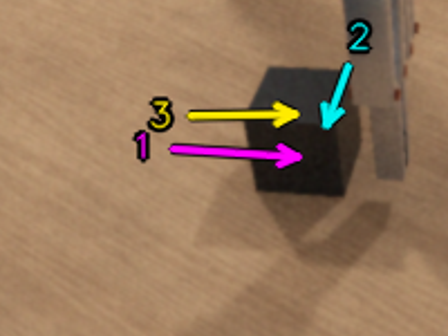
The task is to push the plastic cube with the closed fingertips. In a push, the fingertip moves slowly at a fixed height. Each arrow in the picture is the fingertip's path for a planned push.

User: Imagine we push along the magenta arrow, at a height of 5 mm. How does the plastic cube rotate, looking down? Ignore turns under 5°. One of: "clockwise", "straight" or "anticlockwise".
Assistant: straight
